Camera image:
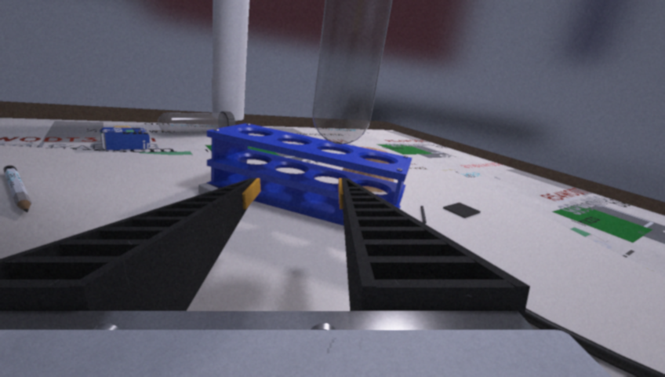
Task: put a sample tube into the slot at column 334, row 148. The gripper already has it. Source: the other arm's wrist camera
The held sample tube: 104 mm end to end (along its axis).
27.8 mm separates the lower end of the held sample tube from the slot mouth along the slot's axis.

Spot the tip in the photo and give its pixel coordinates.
(337, 142)
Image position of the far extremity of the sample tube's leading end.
(337, 141)
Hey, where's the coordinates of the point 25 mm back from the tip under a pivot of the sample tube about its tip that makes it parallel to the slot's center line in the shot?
(345, 88)
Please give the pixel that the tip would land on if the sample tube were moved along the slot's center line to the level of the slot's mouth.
(329, 196)
